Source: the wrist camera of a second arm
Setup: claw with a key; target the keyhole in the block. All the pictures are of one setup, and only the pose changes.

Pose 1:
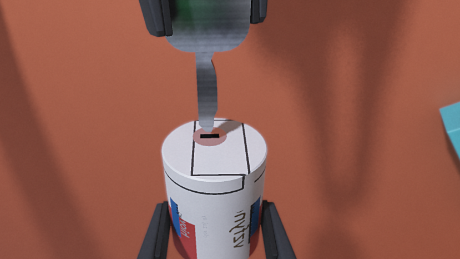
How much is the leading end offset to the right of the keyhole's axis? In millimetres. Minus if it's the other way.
-0.3
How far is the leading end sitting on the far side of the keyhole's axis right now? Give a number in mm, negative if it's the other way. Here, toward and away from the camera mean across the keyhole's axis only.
-3.1
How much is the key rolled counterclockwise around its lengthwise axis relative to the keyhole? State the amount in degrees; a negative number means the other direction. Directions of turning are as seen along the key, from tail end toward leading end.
-1
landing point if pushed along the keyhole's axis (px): [209, 141]
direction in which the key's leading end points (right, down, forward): [0.03, 0.83, 0.56]
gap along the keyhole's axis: 4.9 mm

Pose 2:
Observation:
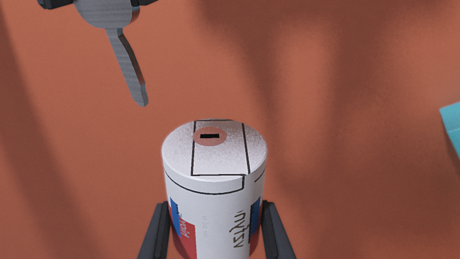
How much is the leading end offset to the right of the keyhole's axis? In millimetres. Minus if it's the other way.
-23.0
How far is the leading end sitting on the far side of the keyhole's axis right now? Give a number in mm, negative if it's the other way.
5.6
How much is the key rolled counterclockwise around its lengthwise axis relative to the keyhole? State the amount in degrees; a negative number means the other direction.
-33
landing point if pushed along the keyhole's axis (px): [148, 132]
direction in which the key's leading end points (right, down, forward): [0.23, 0.78, 0.58]
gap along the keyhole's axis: 12.3 mm

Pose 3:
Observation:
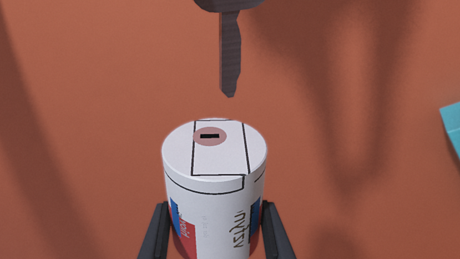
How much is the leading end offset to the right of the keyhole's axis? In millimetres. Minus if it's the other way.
7.3
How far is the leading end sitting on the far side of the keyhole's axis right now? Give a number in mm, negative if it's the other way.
1.5
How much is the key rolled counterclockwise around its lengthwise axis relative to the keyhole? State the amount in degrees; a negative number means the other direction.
18
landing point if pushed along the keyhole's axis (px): [229, 133]
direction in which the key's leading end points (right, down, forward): [0.03, 0.81, 0.59]
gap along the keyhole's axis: 16.1 mm

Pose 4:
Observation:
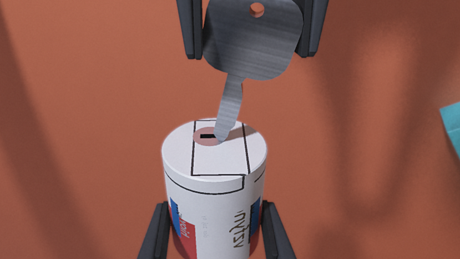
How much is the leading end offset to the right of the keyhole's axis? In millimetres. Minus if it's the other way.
4.3
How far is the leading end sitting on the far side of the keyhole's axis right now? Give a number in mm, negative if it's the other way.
-2.5
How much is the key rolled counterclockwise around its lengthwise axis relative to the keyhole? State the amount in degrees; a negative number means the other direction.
-10
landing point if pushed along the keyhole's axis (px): [221, 139]
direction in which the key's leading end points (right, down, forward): [-0.15, 0.68, 0.72]
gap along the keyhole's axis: 0.6 mm
